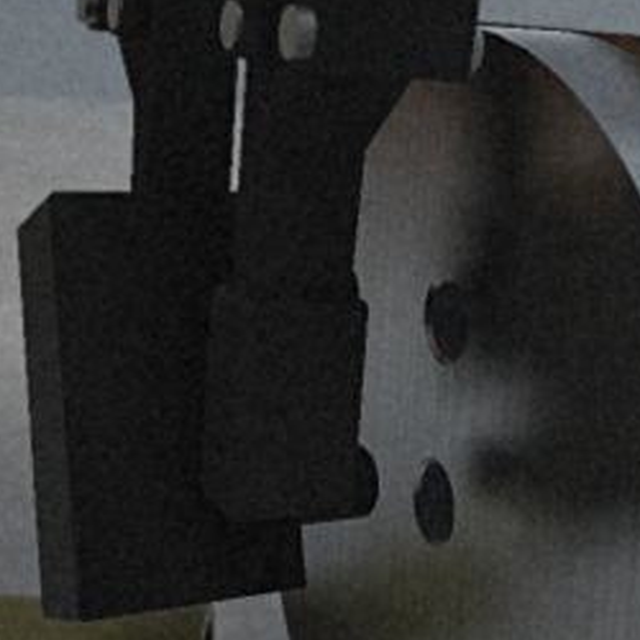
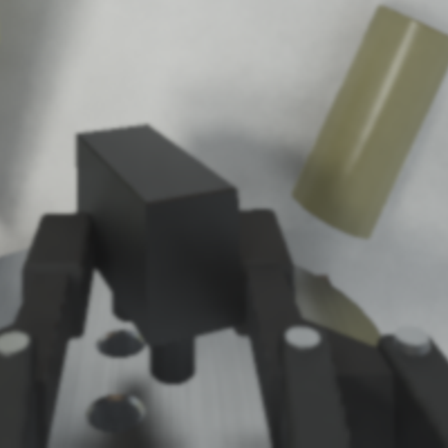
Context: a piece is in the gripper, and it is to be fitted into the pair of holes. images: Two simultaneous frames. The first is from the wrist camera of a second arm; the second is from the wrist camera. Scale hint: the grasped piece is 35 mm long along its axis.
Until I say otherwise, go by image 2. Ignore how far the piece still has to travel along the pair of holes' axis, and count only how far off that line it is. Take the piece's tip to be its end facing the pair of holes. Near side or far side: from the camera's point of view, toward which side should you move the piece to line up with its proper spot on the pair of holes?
Far side

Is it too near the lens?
Yes

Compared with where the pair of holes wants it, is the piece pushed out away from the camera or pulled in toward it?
Pulled in

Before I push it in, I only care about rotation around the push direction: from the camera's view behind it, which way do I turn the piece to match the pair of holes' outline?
Clockwise

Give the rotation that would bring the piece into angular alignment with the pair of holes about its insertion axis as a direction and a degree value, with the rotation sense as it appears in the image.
clockwise 21 deg

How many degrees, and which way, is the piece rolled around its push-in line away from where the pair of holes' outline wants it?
21° counterclockwise.

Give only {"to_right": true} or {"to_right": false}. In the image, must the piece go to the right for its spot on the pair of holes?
{"to_right": false}

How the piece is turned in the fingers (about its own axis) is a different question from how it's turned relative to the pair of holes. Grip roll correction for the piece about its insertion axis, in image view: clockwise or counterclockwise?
clockwise

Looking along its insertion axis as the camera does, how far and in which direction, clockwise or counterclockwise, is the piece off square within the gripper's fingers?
It's 21° counterclockwise off square in the fingers.
